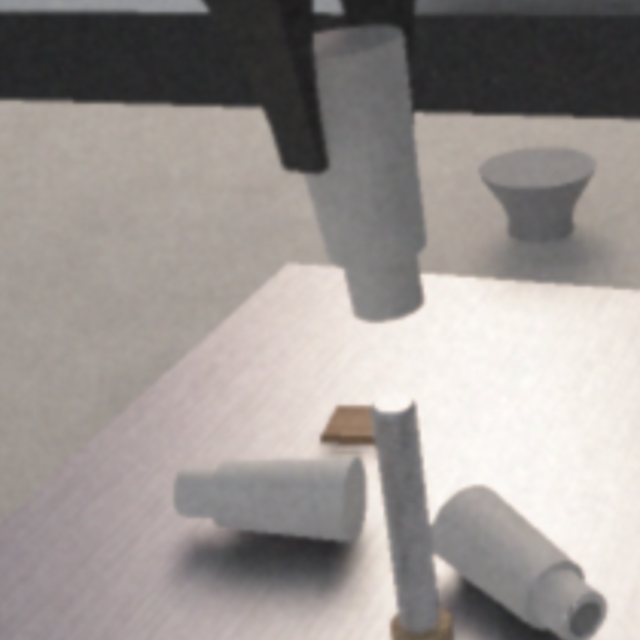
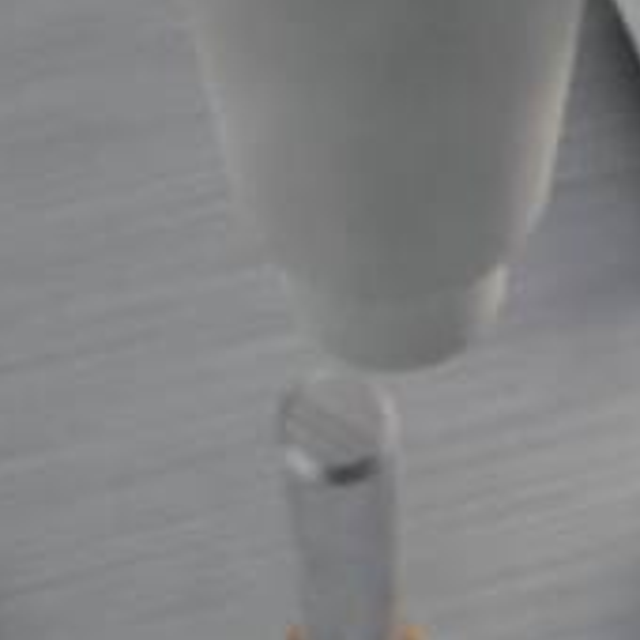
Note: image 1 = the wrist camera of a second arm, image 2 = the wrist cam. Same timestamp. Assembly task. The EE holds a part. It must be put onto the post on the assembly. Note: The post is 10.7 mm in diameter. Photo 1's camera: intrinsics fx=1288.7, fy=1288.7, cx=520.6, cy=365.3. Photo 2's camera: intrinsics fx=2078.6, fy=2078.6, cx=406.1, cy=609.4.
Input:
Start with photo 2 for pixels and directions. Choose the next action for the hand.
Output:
Swing the part's upper end 5° closer to the camera, pivoting on its lower end. Move the part 5.1 mm left and 1.7 mm closer to the camera. Then slide it straight on.
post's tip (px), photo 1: (393, 402)
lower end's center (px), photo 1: (389, 307)
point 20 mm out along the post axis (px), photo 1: (383, 324)
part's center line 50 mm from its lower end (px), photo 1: (345, 88)
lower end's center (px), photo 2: (393, 278)
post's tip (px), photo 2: (336, 421)
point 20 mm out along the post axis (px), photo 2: (328, 311)
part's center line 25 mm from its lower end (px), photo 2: (387, 63)
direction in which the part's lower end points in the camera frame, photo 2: [0.01, 0.41, 0.91]
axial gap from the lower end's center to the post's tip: 21.6 mm
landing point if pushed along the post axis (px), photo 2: (395, 401)
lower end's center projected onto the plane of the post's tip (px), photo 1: (399, 391)
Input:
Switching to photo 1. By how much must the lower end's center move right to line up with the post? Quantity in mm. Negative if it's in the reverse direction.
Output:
-1.8
